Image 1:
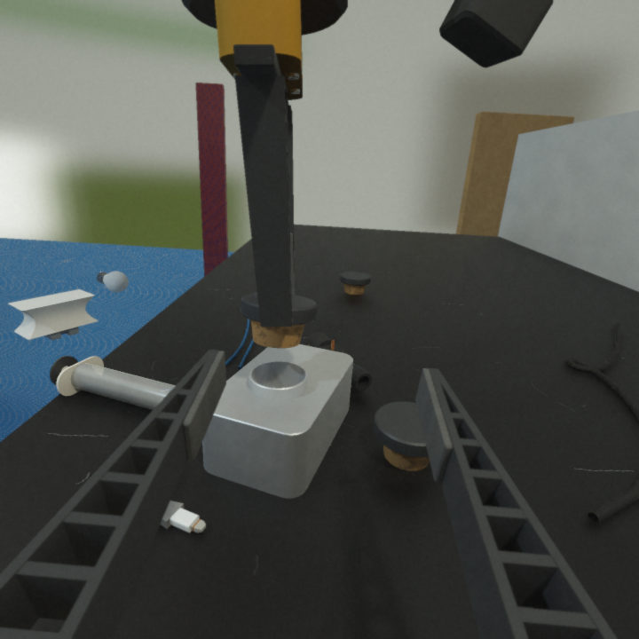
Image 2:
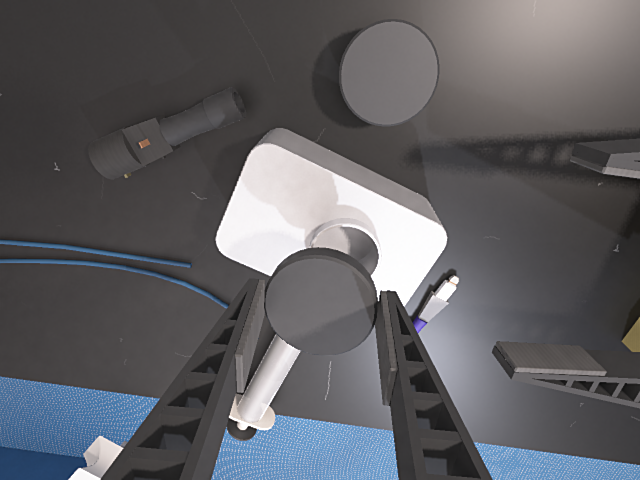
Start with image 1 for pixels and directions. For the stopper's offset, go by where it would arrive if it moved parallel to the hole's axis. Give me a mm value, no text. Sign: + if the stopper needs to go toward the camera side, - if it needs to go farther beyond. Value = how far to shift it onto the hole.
7.0
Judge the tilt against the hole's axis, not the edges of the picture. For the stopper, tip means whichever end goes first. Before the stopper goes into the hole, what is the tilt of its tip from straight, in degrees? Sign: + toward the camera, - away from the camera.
+6.1°
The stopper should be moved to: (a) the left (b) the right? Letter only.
b
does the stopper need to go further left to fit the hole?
no
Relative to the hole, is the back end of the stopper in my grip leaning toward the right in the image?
Yes
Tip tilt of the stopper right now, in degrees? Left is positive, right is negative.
+3.4°
